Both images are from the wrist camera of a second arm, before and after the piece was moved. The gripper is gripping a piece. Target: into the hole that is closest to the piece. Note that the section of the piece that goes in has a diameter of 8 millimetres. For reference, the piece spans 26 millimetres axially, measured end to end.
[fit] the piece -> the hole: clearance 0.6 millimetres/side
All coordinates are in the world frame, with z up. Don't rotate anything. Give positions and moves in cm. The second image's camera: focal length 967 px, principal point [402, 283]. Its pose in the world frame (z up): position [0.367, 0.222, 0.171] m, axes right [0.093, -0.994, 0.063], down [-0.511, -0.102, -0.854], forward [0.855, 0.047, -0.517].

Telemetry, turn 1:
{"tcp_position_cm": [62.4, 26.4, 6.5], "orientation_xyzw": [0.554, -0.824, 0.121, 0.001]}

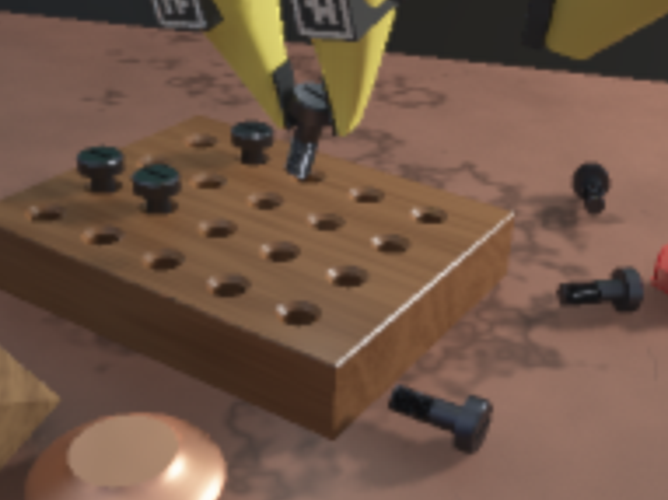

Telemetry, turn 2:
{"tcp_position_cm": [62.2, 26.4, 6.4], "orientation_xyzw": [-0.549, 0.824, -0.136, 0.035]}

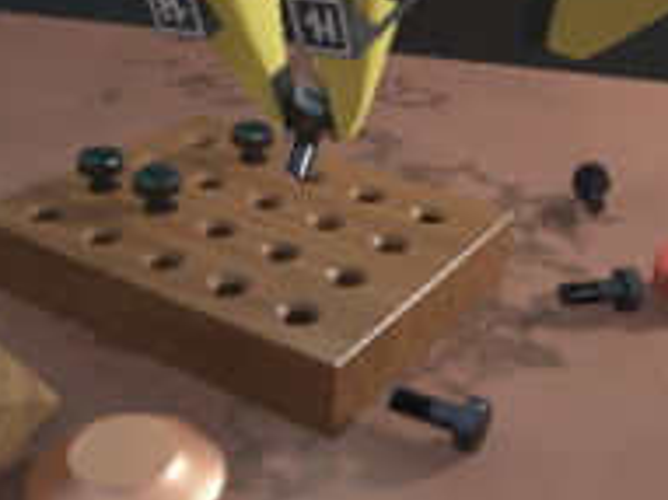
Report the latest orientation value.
[-0.549, 0.824, -0.136, 0.035]
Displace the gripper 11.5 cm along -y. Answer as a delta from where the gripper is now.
[0.0, -11.5, 0.0]
